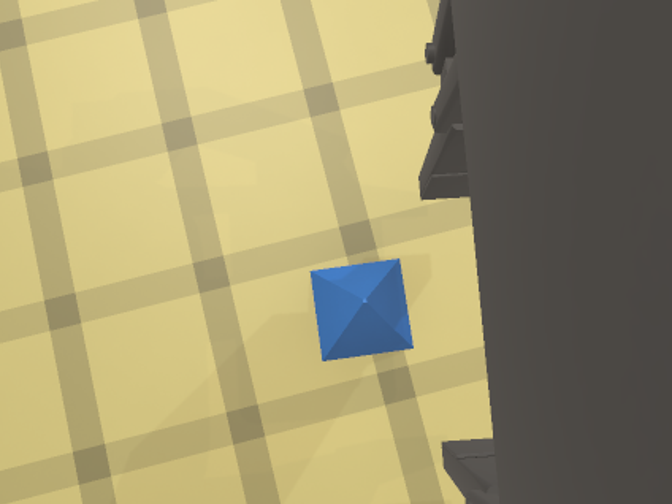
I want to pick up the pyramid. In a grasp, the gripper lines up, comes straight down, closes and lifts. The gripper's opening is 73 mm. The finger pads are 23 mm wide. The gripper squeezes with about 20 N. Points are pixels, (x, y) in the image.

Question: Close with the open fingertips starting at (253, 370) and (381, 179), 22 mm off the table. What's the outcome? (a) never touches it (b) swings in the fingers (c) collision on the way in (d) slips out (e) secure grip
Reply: d
